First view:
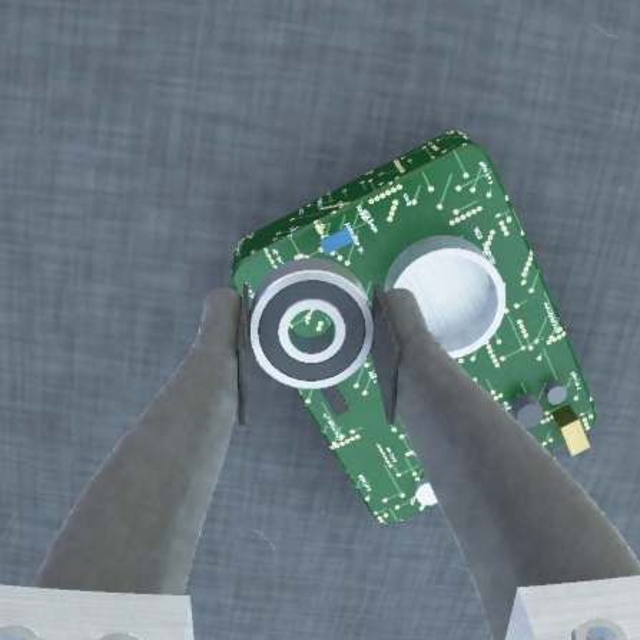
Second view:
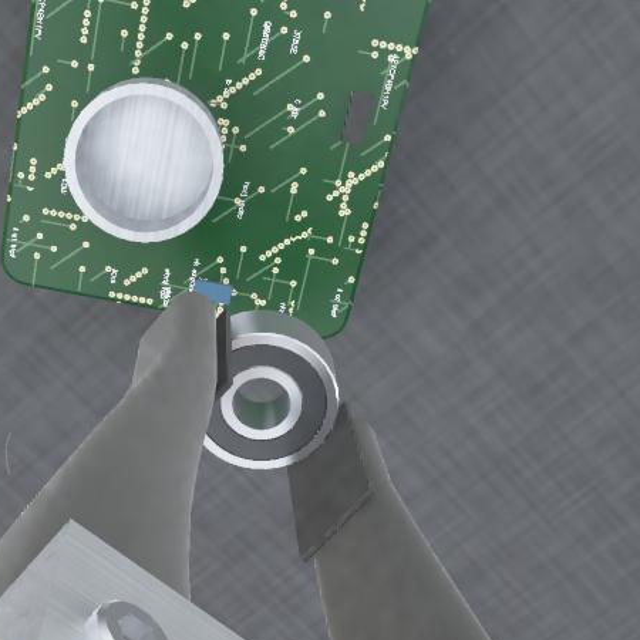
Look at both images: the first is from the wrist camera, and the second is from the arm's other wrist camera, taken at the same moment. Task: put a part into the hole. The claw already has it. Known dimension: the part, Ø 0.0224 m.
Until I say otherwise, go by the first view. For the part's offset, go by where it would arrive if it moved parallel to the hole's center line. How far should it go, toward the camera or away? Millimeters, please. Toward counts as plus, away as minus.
-19 mm

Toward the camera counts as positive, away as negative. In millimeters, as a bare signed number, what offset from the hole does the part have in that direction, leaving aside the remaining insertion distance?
19

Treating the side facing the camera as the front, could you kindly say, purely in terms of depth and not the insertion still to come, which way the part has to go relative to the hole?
Toward the back

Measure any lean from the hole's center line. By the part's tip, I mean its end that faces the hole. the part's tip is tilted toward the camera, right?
no

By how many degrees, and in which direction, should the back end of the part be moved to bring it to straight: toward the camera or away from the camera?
4.0°, away from the camera

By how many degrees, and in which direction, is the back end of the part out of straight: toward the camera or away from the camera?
4.0°, toward the camera

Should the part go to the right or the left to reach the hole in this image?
The right
